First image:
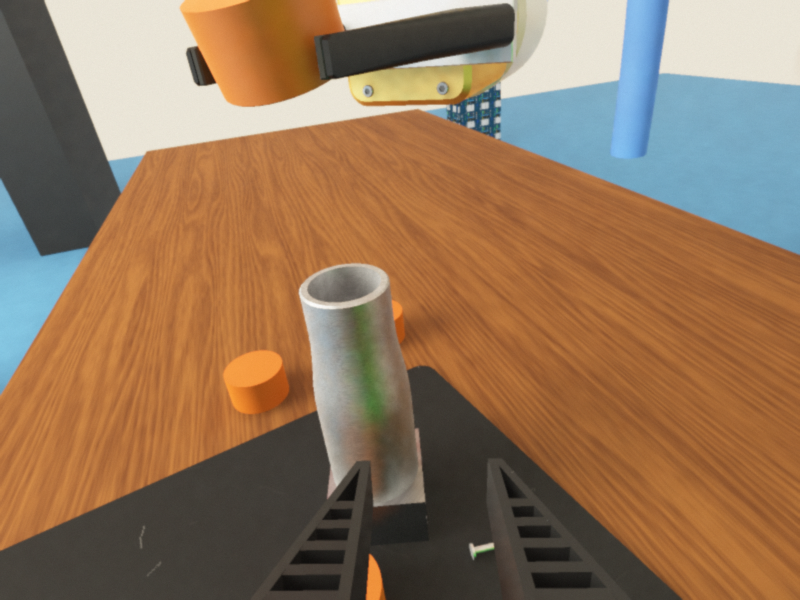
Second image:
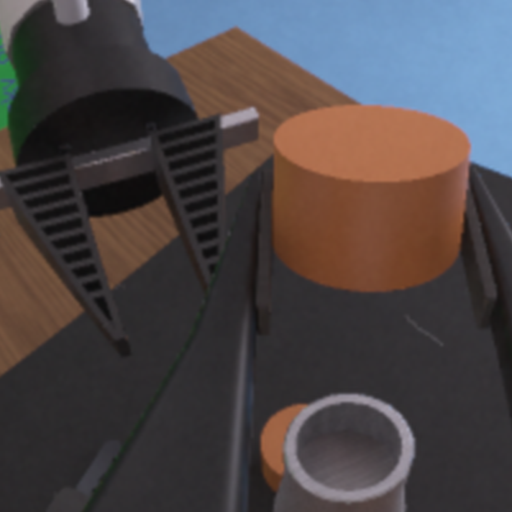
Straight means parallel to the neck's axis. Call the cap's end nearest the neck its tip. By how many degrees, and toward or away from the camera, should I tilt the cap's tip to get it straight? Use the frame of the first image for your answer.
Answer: 14 degrees, toward the camera.
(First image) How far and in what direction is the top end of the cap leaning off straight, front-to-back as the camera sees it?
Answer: 14° toward the camera
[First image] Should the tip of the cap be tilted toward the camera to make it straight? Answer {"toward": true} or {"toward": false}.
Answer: {"toward": true}
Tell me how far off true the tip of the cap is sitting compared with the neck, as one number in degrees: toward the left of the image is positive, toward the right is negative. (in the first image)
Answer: -11°
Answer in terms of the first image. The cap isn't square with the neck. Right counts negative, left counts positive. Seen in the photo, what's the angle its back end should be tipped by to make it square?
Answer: -11°
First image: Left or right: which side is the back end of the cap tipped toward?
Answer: Left
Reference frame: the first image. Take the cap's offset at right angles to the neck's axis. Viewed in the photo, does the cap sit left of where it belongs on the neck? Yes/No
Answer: Yes
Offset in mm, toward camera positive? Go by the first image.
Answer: 8.1 mm
